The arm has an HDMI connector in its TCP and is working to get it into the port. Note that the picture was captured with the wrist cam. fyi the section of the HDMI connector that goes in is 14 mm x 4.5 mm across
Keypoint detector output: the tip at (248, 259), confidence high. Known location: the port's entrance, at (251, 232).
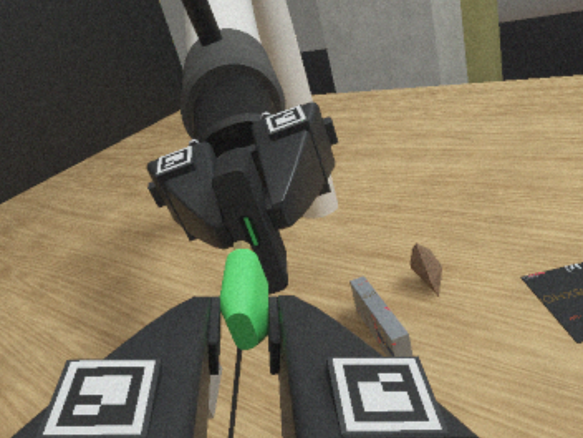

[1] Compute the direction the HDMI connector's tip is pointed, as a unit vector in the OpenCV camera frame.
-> [0.02, -0.40, 0.92]
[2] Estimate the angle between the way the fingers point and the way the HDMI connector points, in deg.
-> 8
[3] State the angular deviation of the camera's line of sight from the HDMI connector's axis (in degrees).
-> 28
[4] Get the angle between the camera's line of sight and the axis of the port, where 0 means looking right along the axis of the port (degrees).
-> 25
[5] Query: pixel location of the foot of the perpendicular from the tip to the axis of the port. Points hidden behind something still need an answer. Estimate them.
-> (248, 264)
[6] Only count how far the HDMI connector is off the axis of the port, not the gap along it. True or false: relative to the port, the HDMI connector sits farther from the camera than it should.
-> False
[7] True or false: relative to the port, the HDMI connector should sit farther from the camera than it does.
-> True
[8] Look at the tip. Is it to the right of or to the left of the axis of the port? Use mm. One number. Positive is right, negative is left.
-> -0.2
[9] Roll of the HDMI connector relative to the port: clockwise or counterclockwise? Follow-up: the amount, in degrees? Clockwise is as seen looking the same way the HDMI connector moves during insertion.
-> 0 degrees
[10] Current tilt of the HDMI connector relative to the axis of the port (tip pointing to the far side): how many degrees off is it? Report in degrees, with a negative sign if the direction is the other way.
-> 0
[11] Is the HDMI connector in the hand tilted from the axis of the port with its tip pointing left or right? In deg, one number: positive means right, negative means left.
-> 0
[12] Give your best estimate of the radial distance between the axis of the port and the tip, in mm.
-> 1.7
